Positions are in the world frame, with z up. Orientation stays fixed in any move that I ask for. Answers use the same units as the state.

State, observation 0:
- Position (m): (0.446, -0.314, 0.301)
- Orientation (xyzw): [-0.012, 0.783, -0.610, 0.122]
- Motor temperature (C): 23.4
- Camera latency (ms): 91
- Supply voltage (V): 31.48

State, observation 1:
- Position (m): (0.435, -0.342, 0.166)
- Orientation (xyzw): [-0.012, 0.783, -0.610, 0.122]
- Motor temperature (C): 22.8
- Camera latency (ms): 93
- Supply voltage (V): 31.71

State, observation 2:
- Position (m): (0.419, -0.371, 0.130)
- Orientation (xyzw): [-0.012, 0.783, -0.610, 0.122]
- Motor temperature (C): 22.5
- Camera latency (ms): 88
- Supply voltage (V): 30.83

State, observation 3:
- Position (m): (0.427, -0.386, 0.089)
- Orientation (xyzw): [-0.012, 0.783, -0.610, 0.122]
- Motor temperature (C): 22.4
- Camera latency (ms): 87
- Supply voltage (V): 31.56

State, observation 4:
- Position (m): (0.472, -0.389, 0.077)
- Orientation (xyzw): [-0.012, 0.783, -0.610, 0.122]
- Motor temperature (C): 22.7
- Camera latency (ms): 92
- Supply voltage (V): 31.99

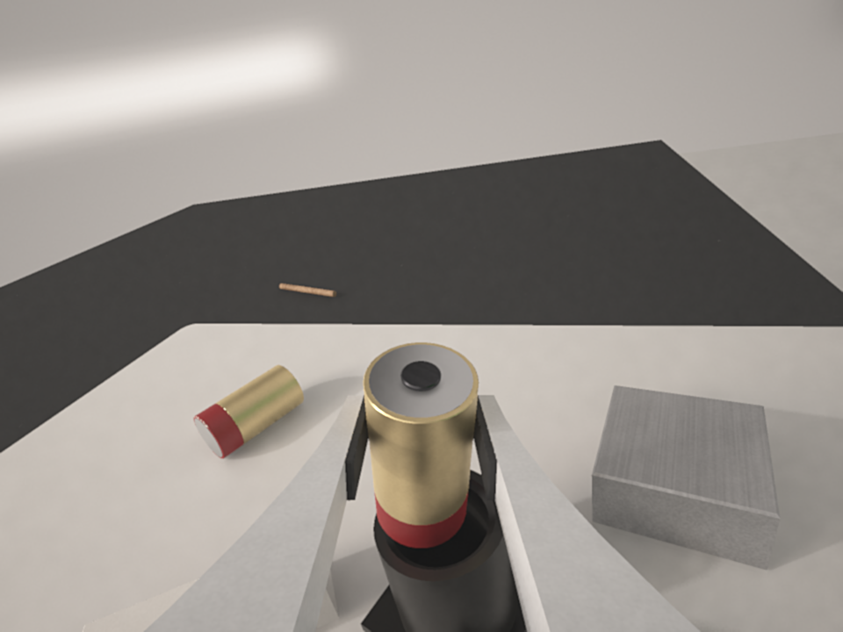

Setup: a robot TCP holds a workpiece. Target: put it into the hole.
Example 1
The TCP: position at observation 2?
(0.419, -0.371, 0.130)
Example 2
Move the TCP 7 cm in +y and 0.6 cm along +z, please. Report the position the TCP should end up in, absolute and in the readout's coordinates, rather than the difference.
(0.472, -0.319, 0.083)
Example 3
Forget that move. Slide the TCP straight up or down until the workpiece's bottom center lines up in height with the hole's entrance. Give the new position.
(0.472, -0.389, 0.074)
